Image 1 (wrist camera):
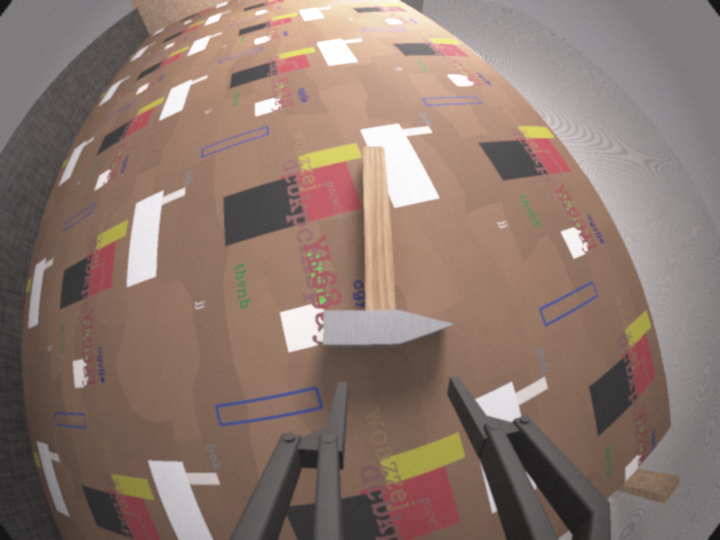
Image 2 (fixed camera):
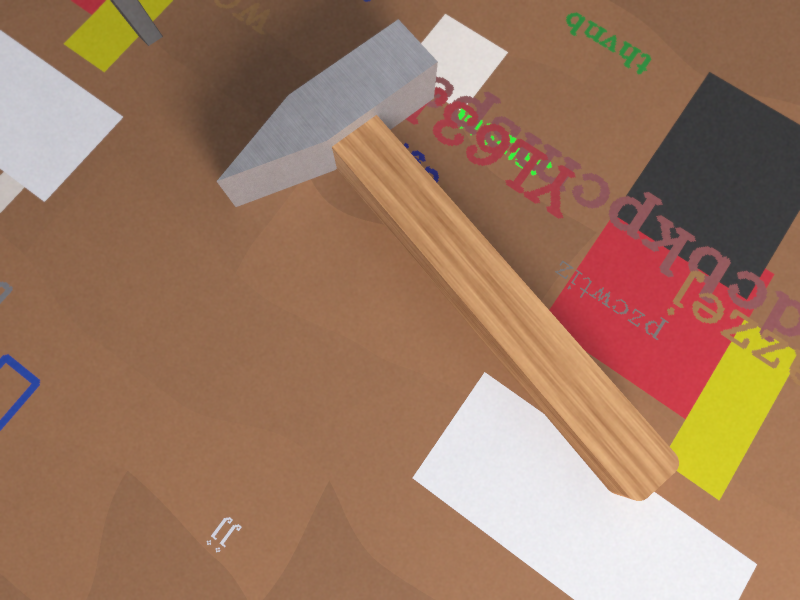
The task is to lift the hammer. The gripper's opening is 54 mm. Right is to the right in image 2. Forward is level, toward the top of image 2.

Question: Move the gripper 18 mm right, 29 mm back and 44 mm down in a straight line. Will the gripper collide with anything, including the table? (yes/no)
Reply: yes
